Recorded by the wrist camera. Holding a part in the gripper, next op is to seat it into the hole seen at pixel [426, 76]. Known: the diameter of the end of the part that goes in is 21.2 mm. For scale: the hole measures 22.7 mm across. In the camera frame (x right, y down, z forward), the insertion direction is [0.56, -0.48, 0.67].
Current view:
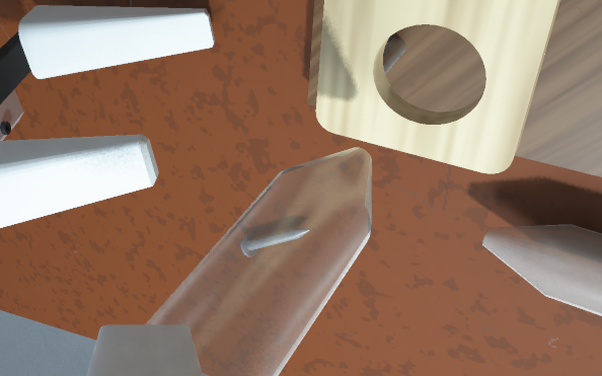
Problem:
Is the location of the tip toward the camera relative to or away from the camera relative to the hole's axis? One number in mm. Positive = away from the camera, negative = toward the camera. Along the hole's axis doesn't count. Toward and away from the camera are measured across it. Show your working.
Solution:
Tip at x=359, y=157, hole at x=426, y=76
Gap along the axis ≈ 14.3 mm
Pushed straight in, it lands at x=382, y=127
Its miss has a component of 66.5 px away from the camera
Scale that way ≈ 4.09 px/mm
Offset = 66.5 / 4.09 = 16.3 mm
Answer: 16.3
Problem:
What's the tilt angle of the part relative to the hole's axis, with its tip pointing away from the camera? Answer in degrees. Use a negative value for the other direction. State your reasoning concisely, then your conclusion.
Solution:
If it were straight, the part would be seen about 37° from end-on
It's seen about 43° from end-on
Its rear end leans 43 - 37 = 6° away from the camera, so its tip points toward the camera
Answer: -6
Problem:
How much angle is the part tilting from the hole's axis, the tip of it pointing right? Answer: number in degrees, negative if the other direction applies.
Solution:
1
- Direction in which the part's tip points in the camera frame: [0.60, -0.54, 0.59]
